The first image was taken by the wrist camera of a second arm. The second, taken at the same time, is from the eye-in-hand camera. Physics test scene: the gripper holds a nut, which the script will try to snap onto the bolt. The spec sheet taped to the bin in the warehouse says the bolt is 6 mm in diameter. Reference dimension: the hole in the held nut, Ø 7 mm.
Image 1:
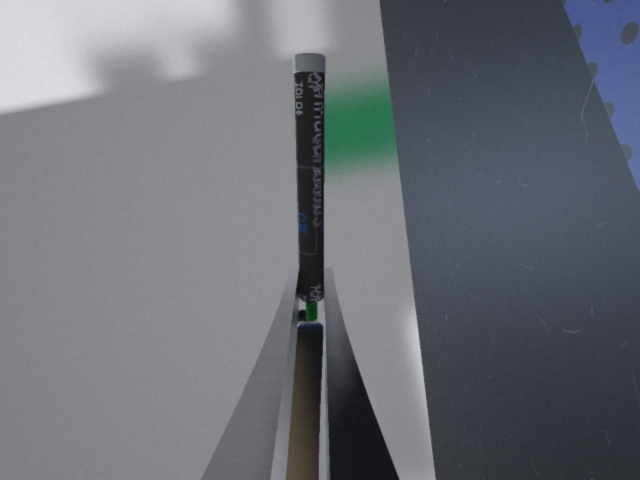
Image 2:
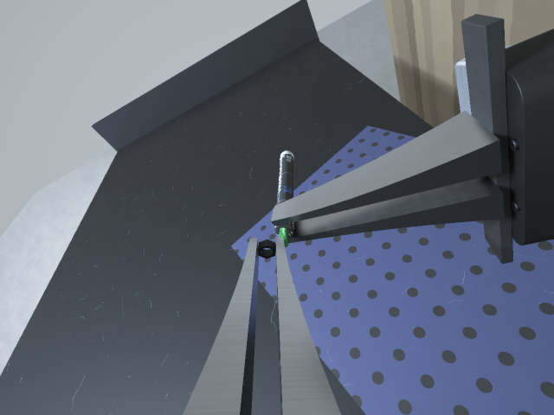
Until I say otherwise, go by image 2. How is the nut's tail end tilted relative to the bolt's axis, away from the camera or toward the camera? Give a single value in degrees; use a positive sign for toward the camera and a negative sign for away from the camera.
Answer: -4
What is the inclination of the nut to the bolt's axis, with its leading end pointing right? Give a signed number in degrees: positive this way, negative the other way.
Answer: -4
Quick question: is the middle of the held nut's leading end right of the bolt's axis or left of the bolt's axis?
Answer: Left
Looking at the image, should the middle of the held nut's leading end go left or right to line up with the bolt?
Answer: Right
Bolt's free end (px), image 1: [311, 318]
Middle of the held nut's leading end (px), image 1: [302, 314]
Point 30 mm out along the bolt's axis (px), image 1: [312, 366]
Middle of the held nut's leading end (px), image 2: [267, 245]
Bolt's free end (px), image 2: [283, 244]
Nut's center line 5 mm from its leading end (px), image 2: [266, 252]
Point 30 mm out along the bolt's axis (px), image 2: [281, 286]
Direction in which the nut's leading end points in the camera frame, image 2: [-0.02, -0.64, 0.76]
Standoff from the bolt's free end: 2.9 mm
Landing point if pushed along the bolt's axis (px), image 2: [267, 242]
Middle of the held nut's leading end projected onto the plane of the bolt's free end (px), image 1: [301, 309]
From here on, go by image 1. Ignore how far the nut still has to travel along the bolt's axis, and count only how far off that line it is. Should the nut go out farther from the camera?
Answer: No
